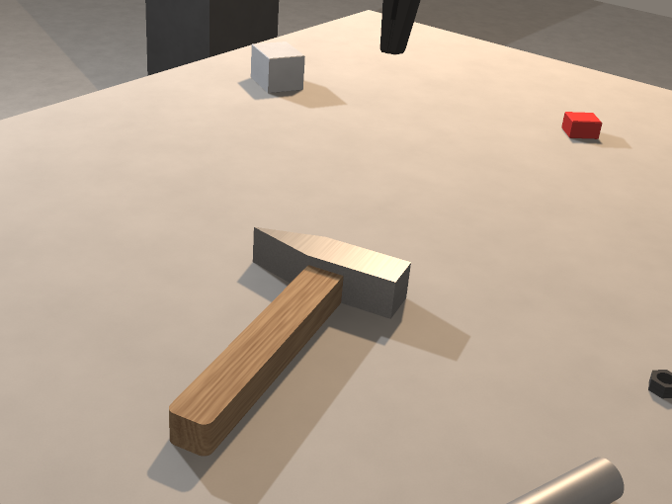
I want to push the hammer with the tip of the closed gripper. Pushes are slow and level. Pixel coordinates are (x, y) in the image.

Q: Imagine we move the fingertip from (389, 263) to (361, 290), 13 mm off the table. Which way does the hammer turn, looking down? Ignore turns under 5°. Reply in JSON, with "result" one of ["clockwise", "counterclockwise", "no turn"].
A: {"result": "clockwise"}
